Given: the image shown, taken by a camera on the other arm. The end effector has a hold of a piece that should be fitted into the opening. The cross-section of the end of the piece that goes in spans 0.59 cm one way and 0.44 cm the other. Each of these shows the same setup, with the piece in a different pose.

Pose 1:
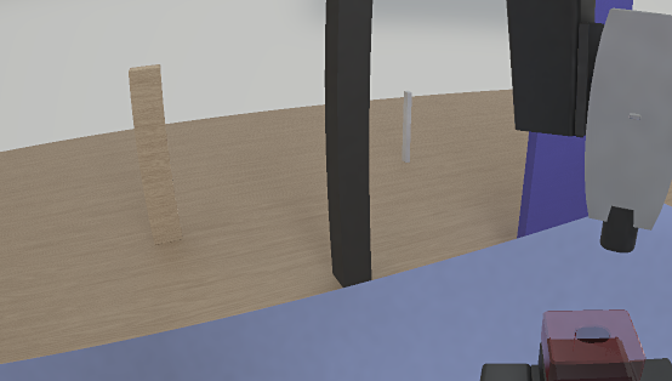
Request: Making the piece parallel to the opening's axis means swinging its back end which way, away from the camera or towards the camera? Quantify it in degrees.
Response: 3° away
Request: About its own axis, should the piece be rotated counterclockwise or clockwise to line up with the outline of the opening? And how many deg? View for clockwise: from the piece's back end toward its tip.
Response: 22° counterclockwise
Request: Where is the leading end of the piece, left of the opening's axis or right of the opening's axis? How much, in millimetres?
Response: 1.7 mm right
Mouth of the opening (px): (592, 333)

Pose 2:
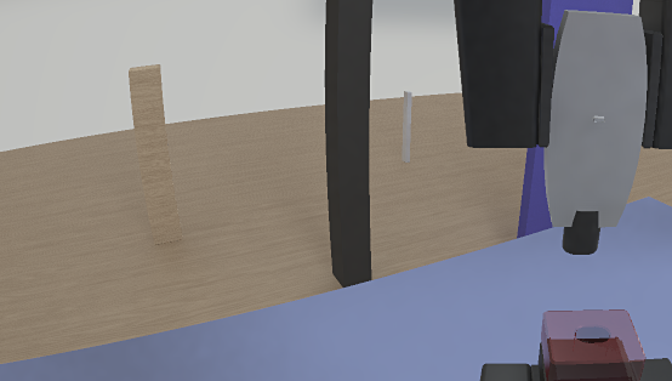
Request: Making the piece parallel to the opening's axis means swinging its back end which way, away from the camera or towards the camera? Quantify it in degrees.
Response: 3° away
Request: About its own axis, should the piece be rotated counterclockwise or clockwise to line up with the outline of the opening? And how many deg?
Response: 1° clockwise
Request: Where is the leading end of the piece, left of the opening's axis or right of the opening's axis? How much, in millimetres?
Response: 4.3 mm left
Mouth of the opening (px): (592, 333)

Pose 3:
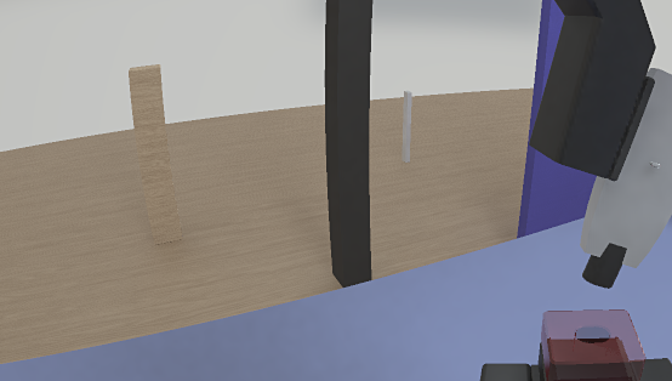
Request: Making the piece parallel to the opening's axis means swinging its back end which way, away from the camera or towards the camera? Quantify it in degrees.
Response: 13° towards
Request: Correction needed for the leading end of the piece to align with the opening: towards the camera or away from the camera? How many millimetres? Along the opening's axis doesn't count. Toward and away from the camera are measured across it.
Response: 2.0 mm towards
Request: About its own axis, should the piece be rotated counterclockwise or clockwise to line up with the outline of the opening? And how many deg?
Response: 2° clockwise
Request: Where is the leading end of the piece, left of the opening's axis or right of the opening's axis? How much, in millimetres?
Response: 0.8 mm left
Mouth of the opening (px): (592, 333)

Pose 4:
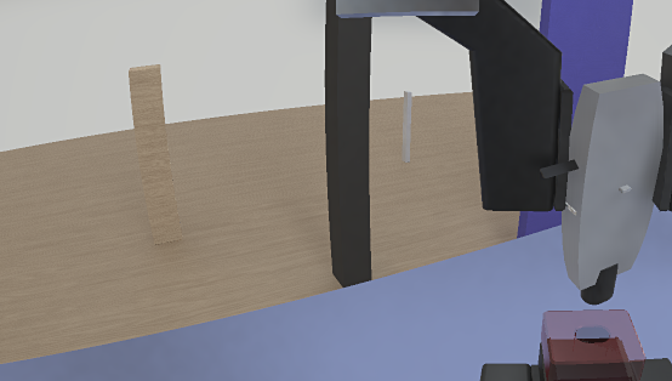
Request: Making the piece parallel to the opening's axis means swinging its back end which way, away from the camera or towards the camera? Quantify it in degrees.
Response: 11° away
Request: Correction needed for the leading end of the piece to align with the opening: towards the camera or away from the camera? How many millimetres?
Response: 1.9 mm away
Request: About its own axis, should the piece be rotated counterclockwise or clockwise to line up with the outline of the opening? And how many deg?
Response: 25° clockwise
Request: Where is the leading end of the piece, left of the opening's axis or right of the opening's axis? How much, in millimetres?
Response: 0.4 mm left
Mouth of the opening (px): (592, 333)

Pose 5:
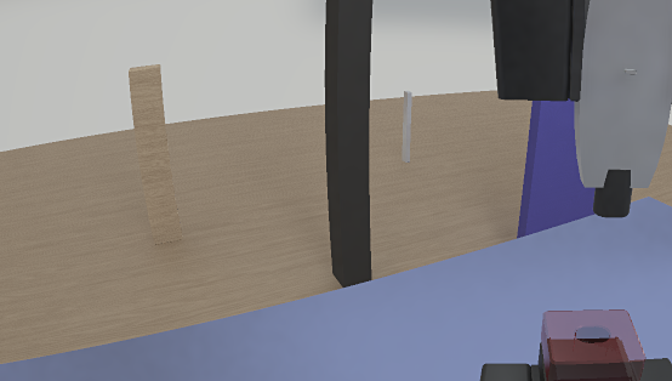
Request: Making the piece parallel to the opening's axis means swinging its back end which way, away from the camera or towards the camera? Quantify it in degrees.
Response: 0°
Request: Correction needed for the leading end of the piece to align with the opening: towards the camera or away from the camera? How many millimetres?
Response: 0.0 mm
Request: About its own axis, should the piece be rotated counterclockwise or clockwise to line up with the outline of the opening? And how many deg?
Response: 0°
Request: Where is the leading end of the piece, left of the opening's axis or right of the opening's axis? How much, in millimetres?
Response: 0.0 mm
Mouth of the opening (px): (592, 333)

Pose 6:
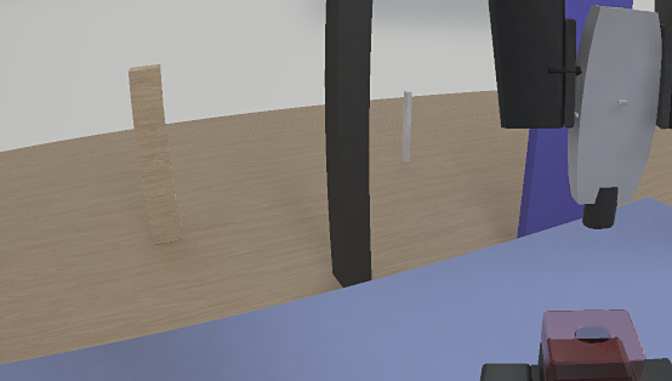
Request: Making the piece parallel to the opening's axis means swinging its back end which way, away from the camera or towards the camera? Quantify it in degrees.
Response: 1° away
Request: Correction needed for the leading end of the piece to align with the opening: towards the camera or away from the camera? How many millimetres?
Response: 7.6 mm towards
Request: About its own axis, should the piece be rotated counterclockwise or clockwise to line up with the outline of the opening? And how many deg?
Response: 12° clockwise
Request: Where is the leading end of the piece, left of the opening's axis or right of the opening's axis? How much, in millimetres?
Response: 2.0 mm left
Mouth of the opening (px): (592, 333)
